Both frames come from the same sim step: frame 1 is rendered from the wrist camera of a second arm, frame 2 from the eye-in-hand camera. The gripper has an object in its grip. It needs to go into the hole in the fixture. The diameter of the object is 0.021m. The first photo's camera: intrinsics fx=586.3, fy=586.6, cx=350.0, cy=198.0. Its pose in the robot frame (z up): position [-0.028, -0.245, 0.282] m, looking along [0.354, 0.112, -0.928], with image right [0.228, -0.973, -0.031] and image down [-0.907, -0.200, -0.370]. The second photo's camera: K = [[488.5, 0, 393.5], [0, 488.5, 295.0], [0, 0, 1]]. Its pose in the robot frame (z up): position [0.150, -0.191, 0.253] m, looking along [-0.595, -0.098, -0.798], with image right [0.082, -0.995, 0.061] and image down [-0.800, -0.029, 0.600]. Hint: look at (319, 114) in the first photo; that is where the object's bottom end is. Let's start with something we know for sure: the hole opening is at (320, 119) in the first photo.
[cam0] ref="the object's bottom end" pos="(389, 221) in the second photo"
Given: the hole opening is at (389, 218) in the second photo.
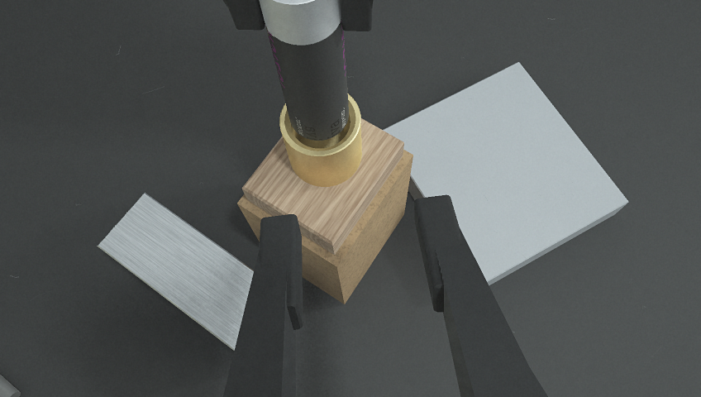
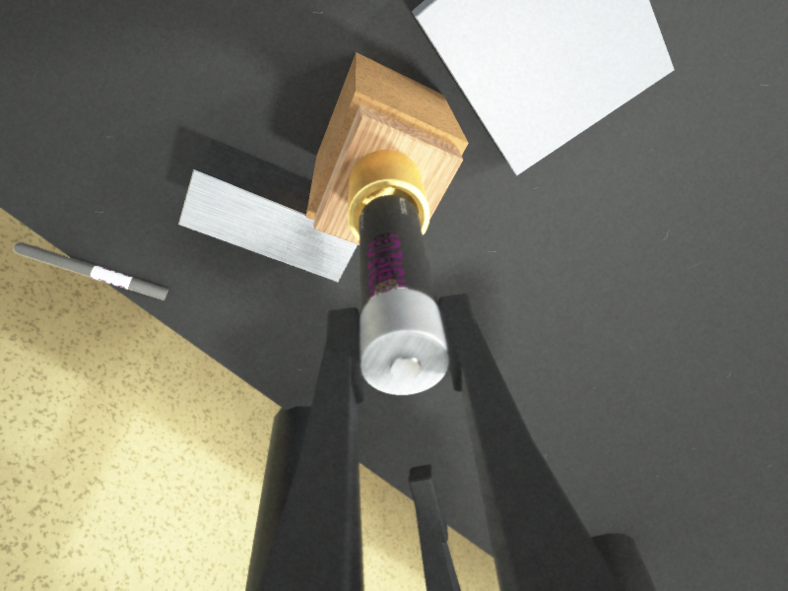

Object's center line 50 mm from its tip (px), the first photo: (304, 22)
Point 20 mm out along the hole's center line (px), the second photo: (392, 248)
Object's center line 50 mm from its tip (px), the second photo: (399, 311)
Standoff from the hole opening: 3 mm
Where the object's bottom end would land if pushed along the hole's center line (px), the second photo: (388, 218)
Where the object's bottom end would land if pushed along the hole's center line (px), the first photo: (319, 118)
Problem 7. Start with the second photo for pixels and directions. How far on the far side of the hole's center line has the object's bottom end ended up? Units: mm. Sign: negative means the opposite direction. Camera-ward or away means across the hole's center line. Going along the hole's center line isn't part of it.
0
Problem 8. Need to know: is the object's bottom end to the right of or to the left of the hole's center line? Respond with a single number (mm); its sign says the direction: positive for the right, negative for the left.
0
